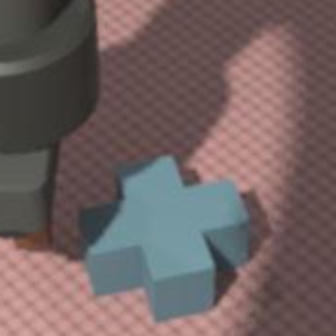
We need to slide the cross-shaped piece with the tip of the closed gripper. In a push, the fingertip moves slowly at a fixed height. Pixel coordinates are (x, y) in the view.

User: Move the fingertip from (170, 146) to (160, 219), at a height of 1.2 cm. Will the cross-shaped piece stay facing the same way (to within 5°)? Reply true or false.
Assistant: true
